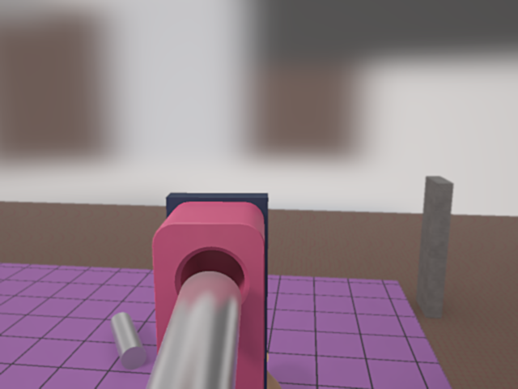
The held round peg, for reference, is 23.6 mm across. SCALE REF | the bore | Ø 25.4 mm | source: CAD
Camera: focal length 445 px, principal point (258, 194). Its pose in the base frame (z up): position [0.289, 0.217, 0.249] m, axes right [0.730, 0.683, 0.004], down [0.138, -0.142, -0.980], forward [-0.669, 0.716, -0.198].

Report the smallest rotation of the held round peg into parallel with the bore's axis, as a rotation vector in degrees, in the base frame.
[-3, -3, 0]

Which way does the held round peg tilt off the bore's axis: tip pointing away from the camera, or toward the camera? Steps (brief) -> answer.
Tip at (210, 300)
30 mm back along its center line: (200, 348)
If it were straight, that would be at (199, 341)
The difference has a component of 6.6 px away from the camera
At about 2.94 px/mm, that's 6.6 / 2.94 = 2.2 mm
Its tail end leans asin(2.2 / 30) = 4° that way, so its tip points toward the camera
So: Toward

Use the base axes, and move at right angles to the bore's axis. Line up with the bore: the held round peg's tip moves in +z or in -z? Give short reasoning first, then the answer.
Move right ≈ -1.0 mm, along [0.71, 0.66, -0.25]
Move away from the camera ≈ -4.0 mm, along [-0.18, -0.17, -0.97]
z: -1.0 × -0.25 + -4.0 × -0.97 = 4.1 mm
So: +z

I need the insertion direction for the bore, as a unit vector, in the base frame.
[-0.68, 0.73, 0.00]

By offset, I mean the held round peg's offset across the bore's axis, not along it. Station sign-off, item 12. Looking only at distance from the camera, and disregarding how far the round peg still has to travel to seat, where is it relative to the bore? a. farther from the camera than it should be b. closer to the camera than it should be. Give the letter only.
a

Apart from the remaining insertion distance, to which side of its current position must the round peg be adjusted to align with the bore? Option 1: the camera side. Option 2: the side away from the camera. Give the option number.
1
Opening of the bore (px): (212, 282)
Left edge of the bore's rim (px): (180, 274)
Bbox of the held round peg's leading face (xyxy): [179, 271, 241, 327]
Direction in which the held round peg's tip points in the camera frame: [0.00, -0.27, 0.96]
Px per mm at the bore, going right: 2.6
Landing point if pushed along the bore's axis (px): (212, 292)
